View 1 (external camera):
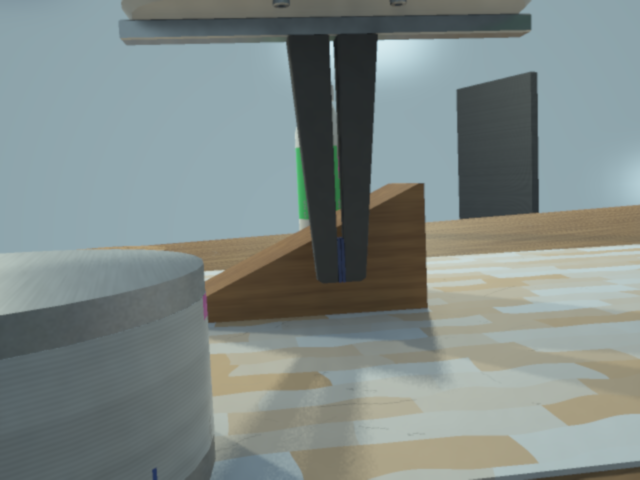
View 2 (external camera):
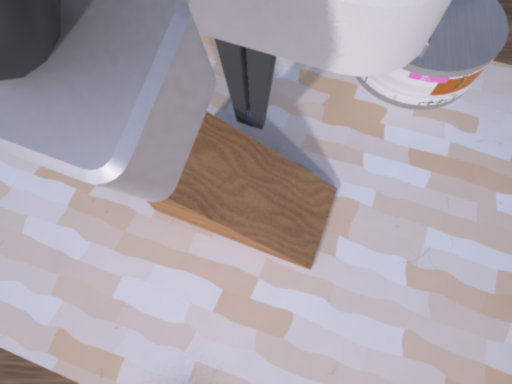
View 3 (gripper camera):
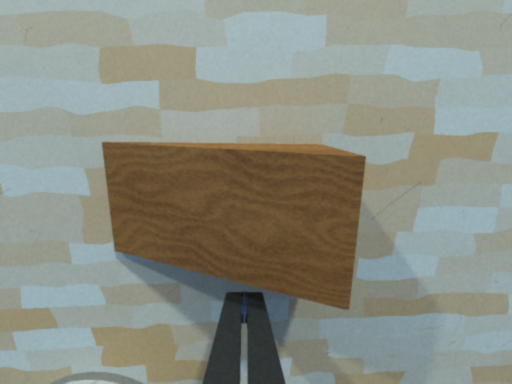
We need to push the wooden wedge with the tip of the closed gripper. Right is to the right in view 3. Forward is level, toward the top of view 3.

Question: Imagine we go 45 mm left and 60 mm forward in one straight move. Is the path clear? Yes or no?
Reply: No
